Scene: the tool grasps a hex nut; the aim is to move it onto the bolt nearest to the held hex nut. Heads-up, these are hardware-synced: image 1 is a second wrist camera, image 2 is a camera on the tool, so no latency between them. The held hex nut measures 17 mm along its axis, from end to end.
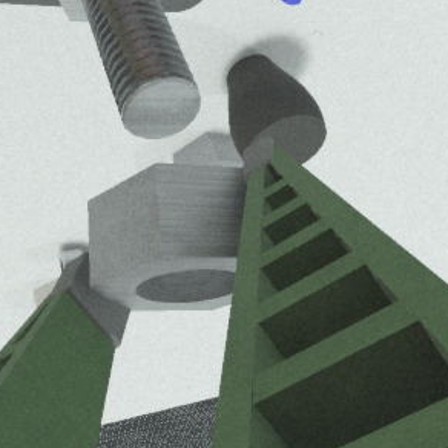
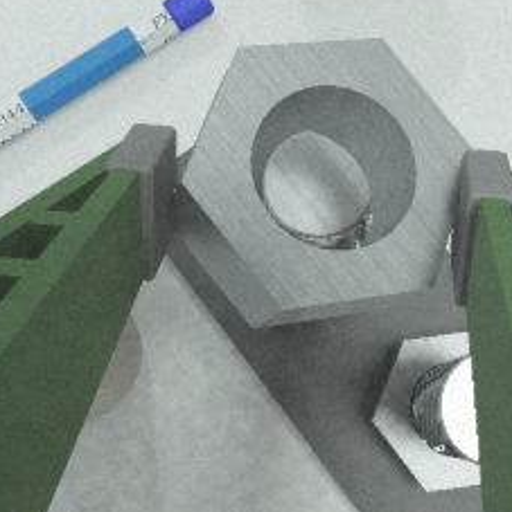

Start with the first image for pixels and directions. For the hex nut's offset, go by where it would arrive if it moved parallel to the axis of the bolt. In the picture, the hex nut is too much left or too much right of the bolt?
Too much left

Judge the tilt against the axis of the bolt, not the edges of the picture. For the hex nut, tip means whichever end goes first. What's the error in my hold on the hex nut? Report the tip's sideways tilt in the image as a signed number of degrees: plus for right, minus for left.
14°

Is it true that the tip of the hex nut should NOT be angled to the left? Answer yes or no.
no

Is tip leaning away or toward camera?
toward

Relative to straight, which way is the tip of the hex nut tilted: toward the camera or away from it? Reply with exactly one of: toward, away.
toward

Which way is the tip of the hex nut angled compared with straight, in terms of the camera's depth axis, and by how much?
Toward the camera, 10°

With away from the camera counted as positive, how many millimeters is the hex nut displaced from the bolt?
-10.4 mm

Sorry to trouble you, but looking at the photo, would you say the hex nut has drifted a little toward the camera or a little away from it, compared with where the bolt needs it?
toward

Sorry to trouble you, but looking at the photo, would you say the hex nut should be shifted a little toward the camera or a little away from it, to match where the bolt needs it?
away
